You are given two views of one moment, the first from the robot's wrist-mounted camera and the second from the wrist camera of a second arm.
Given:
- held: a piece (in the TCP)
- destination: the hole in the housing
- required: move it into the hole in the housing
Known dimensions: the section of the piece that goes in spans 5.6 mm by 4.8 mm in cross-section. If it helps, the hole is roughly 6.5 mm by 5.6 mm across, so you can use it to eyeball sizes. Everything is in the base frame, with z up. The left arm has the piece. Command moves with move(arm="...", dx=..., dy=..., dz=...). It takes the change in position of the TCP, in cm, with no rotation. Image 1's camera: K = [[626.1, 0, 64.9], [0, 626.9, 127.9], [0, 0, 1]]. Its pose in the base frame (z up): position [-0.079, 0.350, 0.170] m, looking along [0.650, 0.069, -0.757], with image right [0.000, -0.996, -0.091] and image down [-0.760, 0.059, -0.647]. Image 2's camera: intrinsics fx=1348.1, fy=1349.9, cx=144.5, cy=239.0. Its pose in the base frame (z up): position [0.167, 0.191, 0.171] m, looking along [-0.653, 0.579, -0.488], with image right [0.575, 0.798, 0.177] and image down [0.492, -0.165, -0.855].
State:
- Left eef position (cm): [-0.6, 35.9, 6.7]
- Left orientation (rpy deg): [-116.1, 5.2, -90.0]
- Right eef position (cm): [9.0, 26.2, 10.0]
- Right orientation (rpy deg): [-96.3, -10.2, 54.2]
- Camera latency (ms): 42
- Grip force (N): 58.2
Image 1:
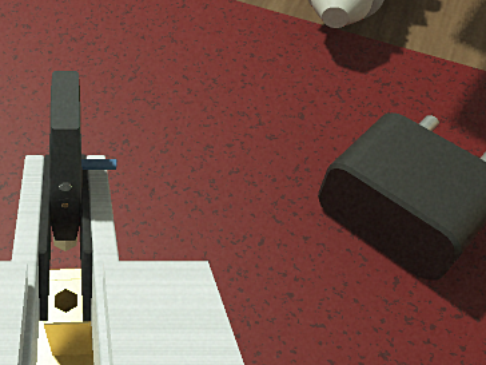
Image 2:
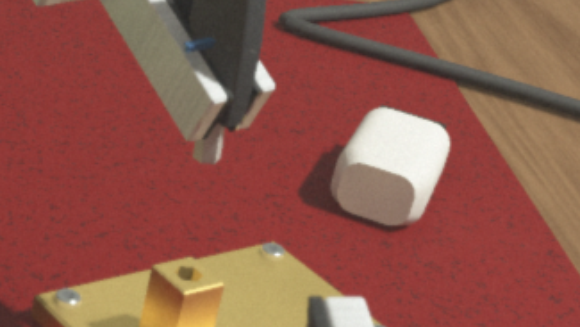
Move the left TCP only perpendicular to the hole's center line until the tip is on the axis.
move(arm="left", dx=0.0, dy=0.2, dz=0.0)
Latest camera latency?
42 ms
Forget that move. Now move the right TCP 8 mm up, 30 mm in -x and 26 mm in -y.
move(arm="right", dx=-3.0, dy=-2.6, dz=0.8)
